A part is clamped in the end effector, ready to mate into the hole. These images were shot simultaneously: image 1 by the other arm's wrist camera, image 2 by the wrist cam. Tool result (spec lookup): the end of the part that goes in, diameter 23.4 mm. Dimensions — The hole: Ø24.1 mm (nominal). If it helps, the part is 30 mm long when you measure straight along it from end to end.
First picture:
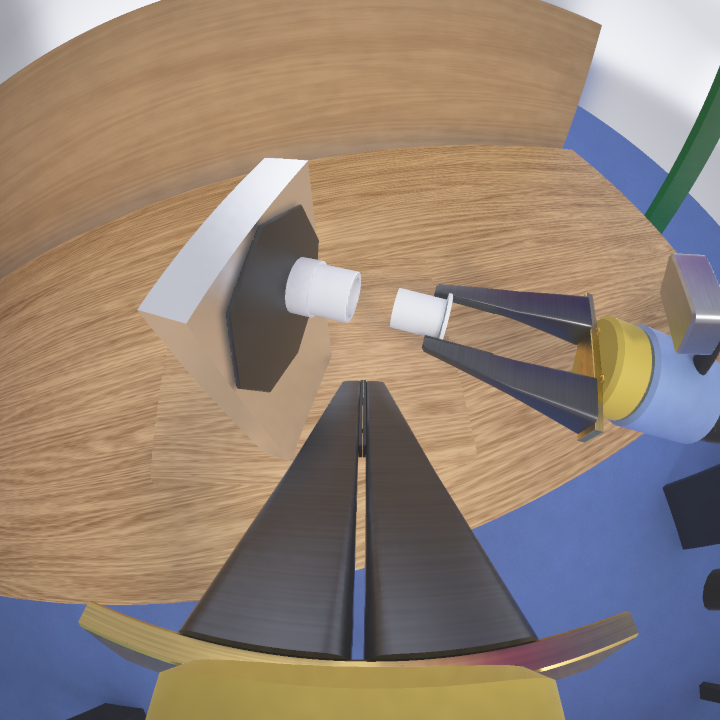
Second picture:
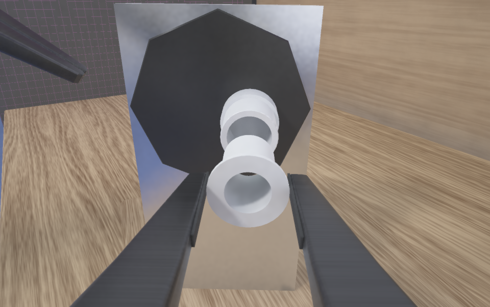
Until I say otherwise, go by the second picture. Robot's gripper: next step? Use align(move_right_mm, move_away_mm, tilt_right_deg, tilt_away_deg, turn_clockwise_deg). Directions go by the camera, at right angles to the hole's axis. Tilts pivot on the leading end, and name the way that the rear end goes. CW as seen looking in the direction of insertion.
align(0.0, 0.0, 0, 0, 0)

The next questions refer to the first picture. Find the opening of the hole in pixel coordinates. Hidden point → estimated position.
(353, 297)

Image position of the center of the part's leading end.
(395, 307)

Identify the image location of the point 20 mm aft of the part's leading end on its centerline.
(428, 316)

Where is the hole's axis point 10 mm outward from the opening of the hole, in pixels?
(370, 301)

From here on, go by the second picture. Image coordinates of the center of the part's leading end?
(248, 158)

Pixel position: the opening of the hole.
(249, 138)

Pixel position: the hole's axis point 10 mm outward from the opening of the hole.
(249, 145)

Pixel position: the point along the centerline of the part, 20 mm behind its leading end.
(248, 180)

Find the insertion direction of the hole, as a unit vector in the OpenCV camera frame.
[0.02, -0.42, 0.91]

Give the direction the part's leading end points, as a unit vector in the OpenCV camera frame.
[0.02, -0.42, 0.91]

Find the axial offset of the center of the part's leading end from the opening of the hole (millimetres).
25

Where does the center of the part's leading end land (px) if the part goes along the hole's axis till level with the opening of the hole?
(249, 138)

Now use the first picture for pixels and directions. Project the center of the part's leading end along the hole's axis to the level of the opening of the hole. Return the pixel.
(353, 297)
